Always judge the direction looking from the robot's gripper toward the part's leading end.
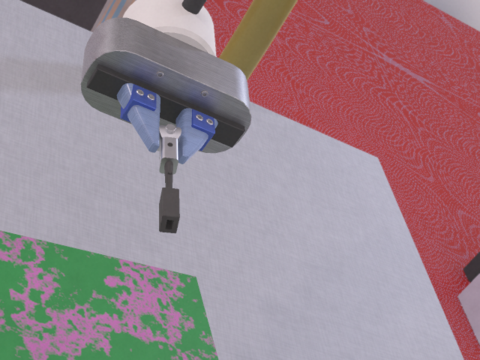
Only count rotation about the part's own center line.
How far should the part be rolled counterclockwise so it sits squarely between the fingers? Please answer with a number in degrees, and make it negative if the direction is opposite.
+20
